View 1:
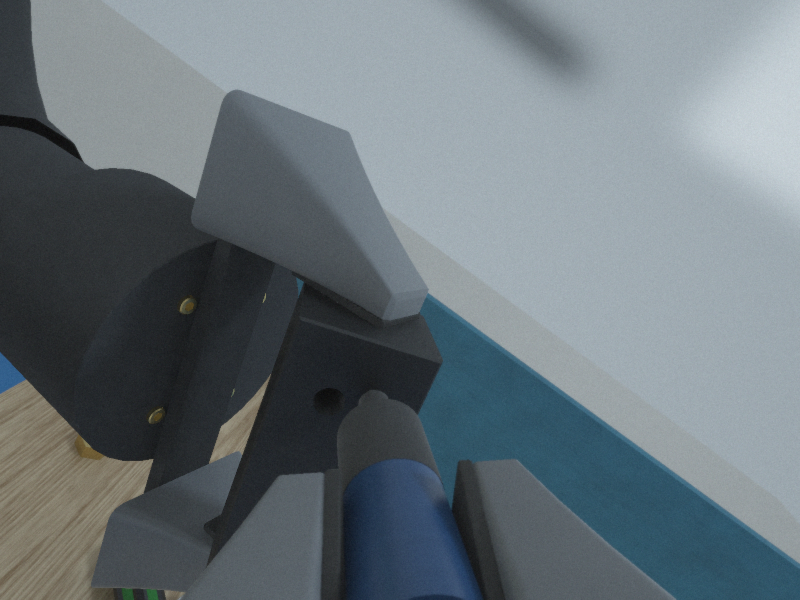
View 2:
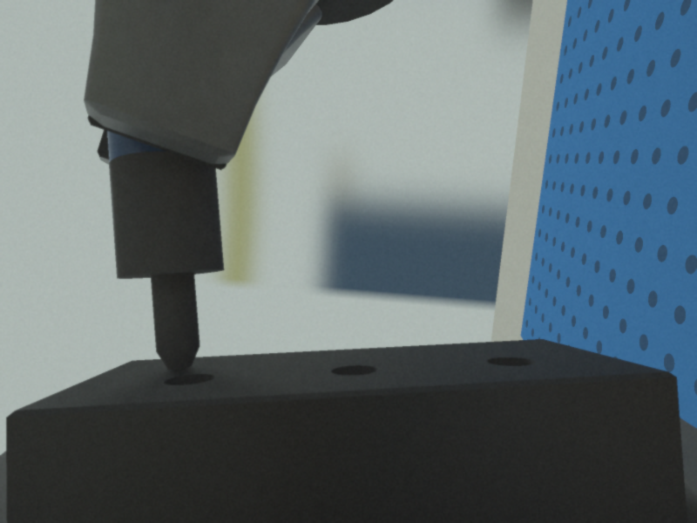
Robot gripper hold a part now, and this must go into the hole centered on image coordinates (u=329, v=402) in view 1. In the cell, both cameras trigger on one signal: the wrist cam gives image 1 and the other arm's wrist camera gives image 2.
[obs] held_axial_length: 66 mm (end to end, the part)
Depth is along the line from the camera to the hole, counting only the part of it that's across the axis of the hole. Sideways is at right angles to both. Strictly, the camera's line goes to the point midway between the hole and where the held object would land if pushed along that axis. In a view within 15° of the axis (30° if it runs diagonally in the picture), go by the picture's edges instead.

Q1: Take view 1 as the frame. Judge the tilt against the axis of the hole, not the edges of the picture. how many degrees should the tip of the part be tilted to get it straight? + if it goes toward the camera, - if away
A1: +3°
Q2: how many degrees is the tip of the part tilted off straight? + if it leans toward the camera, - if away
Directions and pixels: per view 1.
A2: -3°
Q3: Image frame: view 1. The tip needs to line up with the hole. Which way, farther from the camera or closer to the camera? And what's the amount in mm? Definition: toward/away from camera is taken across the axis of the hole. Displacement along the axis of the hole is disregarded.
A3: Farther, 0.3 mm
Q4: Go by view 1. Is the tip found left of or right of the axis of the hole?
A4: Right
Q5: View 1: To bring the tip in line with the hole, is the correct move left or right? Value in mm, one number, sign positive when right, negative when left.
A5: -8.7
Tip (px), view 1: (372, 397)
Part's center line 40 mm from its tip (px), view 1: (403, 552)
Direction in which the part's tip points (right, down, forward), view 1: [-0.15, -0.31, 0.94]
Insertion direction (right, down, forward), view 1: [-0.13, -0.35, 0.93]
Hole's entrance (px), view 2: (189, 379)
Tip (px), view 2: (179, 367)
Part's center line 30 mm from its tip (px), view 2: (165, 172)
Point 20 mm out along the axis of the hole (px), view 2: (186, 231)
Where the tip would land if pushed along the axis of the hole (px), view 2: (179, 368)
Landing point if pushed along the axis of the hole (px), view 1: (372, 396)
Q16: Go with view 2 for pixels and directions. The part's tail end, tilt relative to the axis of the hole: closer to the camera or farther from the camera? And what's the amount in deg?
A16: Farther, 1°
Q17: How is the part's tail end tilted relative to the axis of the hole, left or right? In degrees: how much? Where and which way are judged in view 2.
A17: Left, 3°
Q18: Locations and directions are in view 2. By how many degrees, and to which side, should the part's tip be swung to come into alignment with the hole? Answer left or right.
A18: 3 degrees, left
